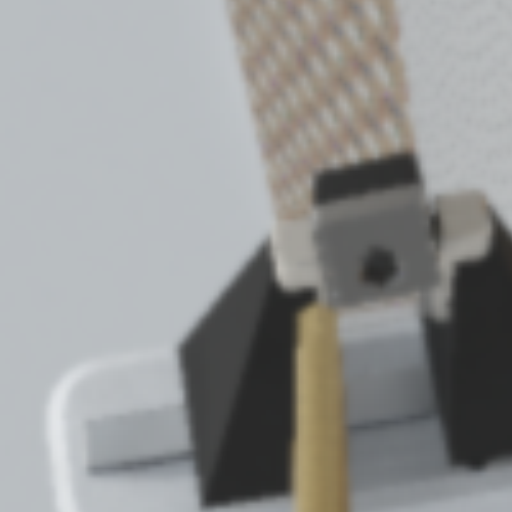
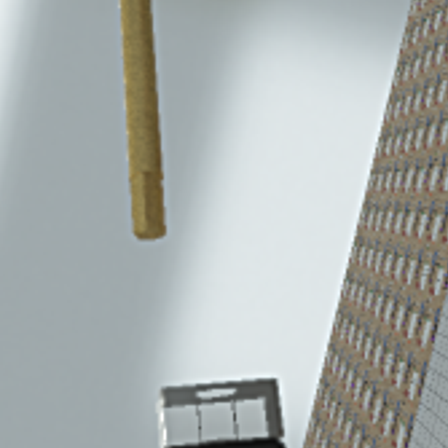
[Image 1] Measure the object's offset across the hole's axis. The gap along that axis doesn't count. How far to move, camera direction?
4.4 mm away from the camera.
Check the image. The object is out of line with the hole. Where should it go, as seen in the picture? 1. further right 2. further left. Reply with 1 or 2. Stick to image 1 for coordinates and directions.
1
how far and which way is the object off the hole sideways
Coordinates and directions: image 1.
8.4 mm left
